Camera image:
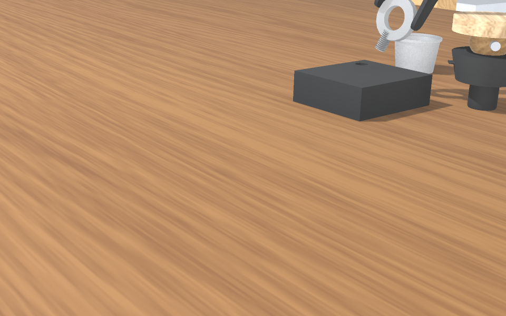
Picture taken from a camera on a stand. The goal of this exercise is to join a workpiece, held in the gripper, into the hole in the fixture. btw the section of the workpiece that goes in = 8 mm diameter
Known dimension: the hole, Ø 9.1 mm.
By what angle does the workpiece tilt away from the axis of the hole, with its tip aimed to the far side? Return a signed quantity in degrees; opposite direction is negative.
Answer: 5
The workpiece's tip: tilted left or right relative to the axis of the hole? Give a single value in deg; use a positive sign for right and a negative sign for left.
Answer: -23
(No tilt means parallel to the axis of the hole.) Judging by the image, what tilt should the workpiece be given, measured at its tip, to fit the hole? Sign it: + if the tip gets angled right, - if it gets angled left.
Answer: 23°
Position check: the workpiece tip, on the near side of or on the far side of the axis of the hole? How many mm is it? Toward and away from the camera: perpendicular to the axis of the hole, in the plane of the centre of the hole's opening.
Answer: Can't tell exactly from this view: probably between 1 mm to the near side and 14 mm to the far side. I'd look again from closer, or from another side.
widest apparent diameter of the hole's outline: 13 px
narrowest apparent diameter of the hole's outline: 2 px
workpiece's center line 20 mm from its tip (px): (393, 24)
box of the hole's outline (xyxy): [355, 62, 367, 65]
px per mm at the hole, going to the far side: 0.3
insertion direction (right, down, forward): [-0.03, 0.94, 0.33]
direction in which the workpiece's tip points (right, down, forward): [-0.39, 0.81, 0.44]
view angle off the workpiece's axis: 76 degrees
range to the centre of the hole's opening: 51.9 cm
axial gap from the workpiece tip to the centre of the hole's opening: 11 mm
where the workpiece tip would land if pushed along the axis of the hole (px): (378, 64)
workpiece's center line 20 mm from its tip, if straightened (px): (382, 21)
